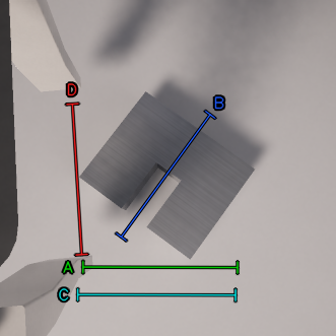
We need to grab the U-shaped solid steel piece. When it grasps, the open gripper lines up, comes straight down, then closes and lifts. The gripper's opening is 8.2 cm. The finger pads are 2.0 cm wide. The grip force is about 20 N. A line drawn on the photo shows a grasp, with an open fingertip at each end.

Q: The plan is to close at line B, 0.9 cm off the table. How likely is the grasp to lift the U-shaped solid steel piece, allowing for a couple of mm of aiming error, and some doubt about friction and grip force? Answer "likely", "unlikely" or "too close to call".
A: likely
